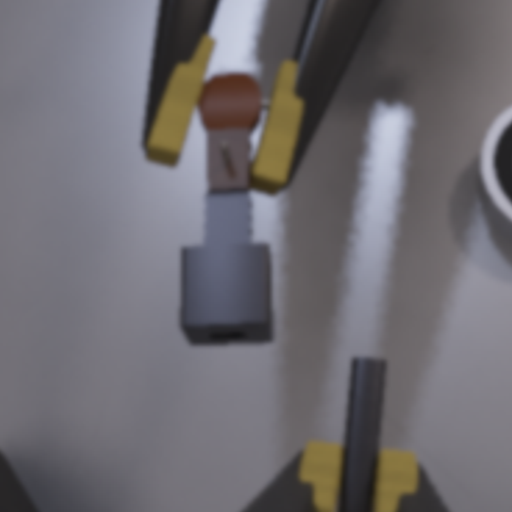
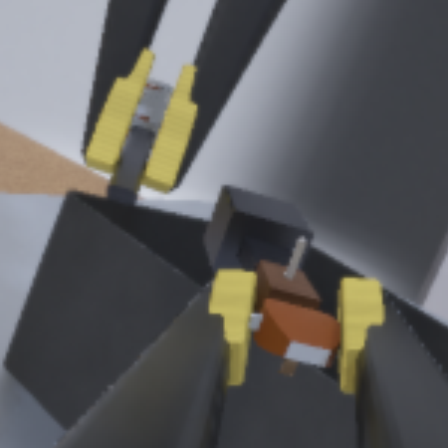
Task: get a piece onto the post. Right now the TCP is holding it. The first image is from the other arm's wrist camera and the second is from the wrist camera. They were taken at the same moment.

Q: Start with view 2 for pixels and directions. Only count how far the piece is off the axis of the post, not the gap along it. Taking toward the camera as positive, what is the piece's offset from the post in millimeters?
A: -2.0 mm
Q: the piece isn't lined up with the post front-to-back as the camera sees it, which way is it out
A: back, away from the camera
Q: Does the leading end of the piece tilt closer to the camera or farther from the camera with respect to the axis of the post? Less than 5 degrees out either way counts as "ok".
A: ok
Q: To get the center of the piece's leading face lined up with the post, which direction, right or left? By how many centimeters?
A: left, 2.49 cm
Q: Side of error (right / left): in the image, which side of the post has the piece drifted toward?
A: Right
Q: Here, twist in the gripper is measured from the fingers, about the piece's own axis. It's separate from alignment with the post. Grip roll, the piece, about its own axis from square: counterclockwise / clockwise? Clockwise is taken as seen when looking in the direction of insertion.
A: clockwise
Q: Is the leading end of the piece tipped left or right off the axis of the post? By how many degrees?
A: left, 8 degrees
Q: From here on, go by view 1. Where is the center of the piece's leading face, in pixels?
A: (228, 335)
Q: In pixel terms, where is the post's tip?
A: (369, 360)
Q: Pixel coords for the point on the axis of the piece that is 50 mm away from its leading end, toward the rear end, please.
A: (230, 89)
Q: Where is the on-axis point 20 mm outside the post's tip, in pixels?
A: (379, 255)
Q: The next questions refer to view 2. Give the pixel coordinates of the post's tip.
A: (121, 194)
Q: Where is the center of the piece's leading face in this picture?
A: (250, 223)
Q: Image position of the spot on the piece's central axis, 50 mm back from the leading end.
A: (303, 343)
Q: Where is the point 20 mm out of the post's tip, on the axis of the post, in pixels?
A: (109, 229)
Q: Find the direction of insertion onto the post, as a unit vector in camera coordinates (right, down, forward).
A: [-0.10, -0.34, 0.94]
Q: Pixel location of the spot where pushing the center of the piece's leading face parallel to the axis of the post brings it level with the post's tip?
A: (250, 221)
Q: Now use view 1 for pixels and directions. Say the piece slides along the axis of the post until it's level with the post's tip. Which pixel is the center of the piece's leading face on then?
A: (227, 342)
